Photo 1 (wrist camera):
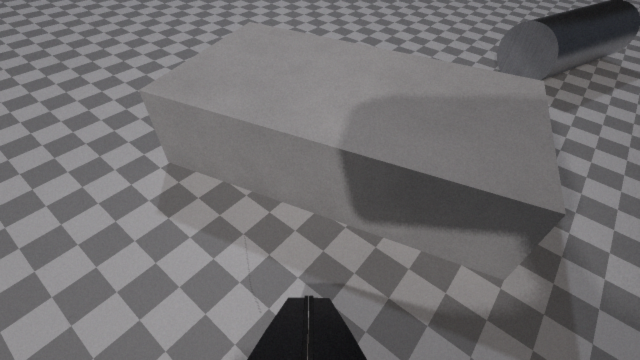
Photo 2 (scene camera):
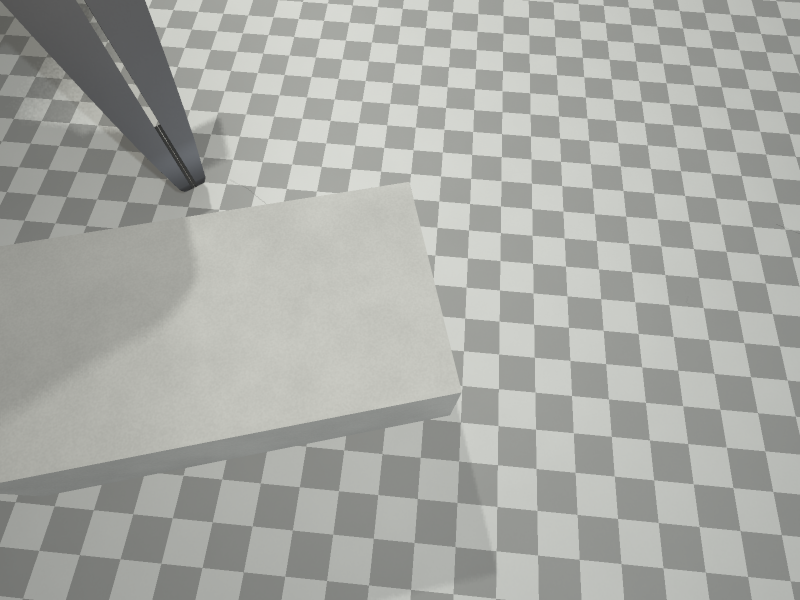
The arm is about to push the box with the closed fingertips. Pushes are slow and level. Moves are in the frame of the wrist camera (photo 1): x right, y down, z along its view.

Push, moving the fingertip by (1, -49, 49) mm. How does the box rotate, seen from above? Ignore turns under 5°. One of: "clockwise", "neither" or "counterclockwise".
clockwise

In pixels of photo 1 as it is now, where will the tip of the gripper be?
(313, 161)

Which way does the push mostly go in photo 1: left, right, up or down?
up

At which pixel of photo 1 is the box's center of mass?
(349, 122)

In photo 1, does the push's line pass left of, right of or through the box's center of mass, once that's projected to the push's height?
Left of it
